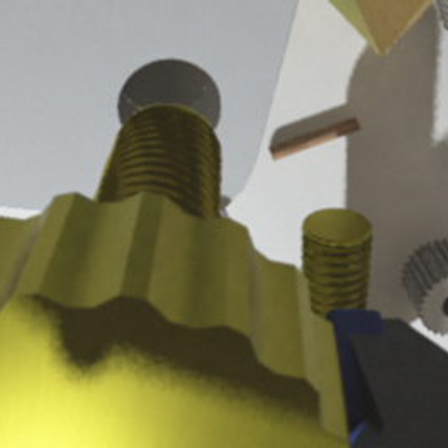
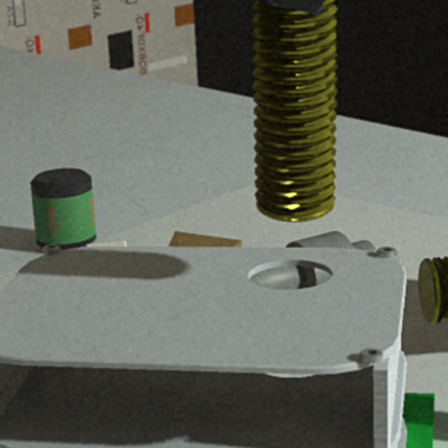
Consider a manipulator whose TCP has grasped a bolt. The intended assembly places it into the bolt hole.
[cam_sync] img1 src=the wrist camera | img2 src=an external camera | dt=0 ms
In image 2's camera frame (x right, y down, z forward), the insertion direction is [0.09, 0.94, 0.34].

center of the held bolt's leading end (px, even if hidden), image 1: (167, 150)
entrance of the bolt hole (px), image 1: (169, 107)
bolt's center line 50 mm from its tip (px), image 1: (137, 315)
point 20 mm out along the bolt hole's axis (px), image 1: (176, 145)
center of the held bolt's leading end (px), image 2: (295, 206)
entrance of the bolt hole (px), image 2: (290, 274)
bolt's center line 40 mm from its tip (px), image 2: (294, 52)
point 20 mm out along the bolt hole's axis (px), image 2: (287, 199)
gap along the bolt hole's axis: 18.6 mm
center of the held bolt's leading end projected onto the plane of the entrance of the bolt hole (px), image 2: (297, 276)
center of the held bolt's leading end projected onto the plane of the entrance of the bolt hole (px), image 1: (162, 115)
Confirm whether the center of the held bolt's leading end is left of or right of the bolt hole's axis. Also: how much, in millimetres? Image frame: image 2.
right, 1.7 mm
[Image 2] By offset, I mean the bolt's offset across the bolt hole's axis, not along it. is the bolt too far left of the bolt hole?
no
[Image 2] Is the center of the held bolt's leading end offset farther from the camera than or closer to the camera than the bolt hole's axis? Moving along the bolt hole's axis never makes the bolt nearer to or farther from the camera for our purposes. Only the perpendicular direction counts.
closer
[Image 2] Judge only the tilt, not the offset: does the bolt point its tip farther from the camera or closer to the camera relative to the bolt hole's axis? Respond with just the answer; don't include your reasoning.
farther
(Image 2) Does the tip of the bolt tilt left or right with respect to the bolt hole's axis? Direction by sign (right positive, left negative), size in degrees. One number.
-1
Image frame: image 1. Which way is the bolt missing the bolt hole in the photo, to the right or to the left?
It's missing it to the left.
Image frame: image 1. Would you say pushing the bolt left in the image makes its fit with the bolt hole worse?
Yes
